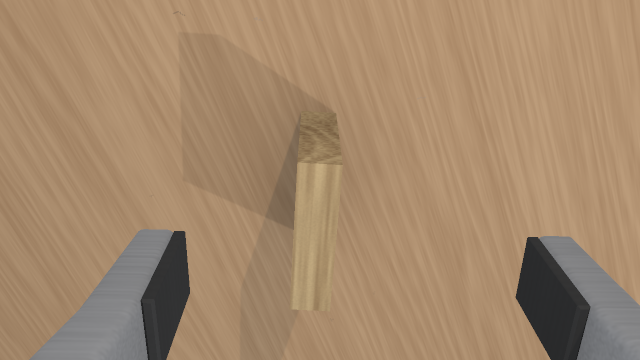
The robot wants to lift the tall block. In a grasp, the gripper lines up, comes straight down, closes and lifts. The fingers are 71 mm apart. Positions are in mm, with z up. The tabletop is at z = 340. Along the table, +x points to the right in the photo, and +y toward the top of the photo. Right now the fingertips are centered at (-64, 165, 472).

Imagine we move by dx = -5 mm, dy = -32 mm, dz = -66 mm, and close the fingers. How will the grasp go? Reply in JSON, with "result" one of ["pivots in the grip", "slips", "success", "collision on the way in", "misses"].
{"result": "misses"}

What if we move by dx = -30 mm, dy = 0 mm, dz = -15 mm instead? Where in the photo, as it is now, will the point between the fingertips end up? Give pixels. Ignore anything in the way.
(226, 231)

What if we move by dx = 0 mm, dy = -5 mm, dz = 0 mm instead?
(354, 285)
